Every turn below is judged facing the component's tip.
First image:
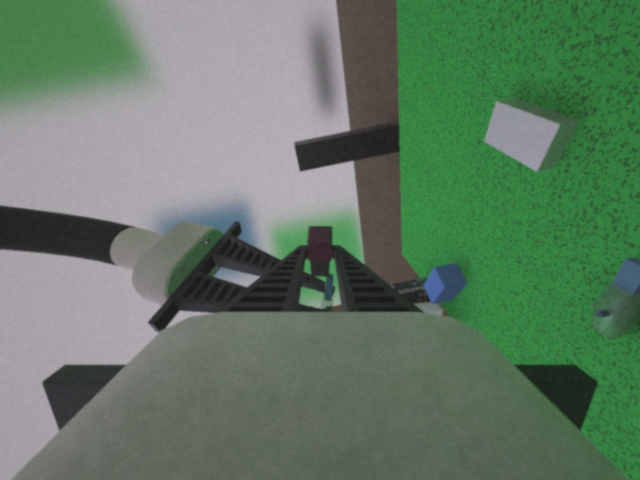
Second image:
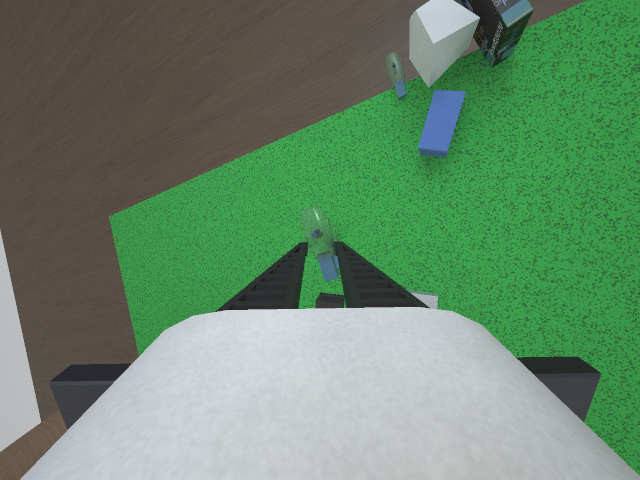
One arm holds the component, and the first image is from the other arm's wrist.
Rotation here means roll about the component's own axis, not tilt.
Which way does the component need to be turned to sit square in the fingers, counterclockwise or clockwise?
clockwise
